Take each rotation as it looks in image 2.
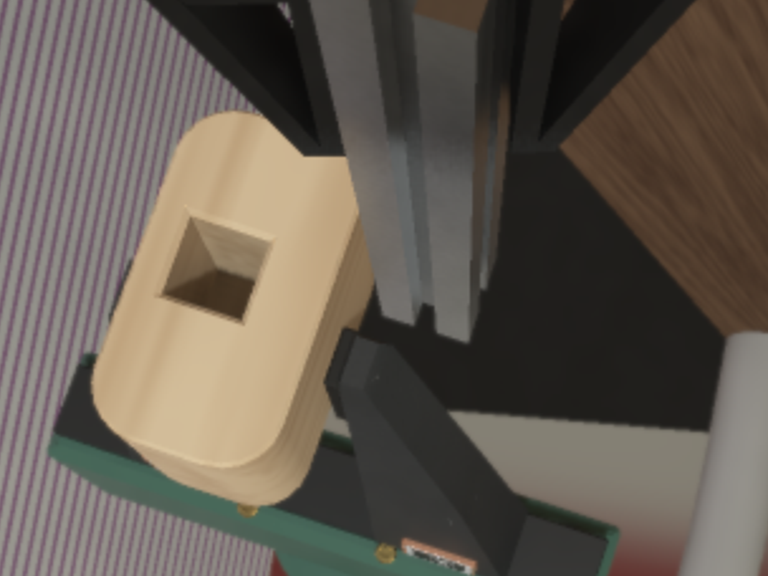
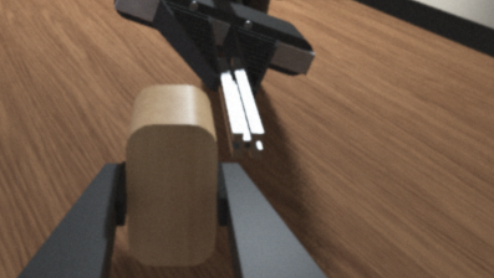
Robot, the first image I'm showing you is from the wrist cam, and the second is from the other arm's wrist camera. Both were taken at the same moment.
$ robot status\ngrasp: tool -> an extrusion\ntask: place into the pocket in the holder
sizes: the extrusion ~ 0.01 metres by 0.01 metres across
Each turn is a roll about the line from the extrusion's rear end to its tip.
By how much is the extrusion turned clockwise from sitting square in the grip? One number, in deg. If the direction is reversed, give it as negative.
-19.2
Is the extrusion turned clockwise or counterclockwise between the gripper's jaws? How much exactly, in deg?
19.2° counterclockwise
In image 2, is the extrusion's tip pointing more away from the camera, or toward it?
toward
